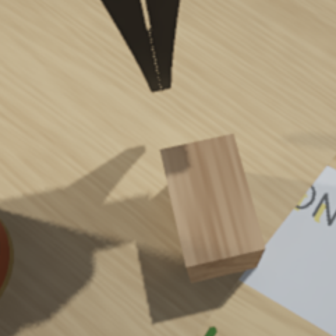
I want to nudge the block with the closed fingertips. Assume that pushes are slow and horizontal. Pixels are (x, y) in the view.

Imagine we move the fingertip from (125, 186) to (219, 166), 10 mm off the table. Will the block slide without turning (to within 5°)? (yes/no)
no
